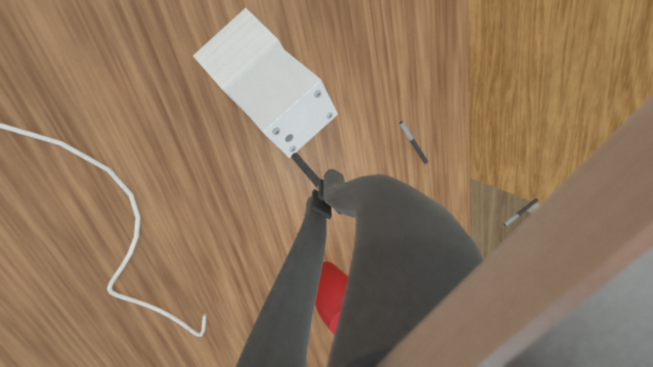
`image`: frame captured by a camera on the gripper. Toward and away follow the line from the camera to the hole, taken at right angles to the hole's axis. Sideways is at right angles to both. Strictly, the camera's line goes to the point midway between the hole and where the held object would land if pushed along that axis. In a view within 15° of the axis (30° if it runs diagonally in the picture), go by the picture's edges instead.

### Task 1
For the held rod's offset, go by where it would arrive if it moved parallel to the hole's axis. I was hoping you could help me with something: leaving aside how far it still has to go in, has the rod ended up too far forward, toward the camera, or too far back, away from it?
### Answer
forward
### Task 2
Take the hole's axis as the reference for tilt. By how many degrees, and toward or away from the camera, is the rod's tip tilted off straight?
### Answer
9 degrees, away from the camera.
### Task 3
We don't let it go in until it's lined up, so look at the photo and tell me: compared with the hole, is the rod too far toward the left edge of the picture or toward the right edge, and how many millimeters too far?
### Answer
Toward the left edge, 4.4 mm
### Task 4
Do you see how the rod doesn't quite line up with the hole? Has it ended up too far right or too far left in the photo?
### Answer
It's ended up too far left.
